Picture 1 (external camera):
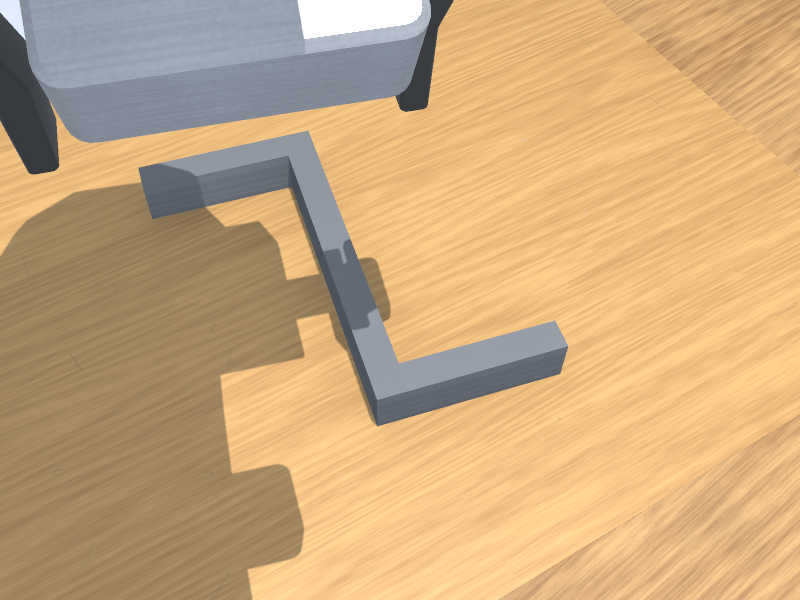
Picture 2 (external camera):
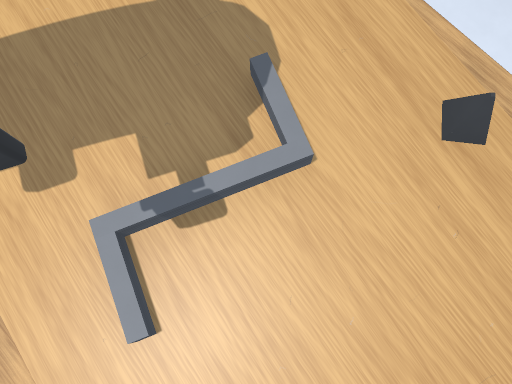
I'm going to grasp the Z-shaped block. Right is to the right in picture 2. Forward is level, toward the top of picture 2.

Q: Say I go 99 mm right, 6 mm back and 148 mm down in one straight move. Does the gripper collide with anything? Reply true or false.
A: false
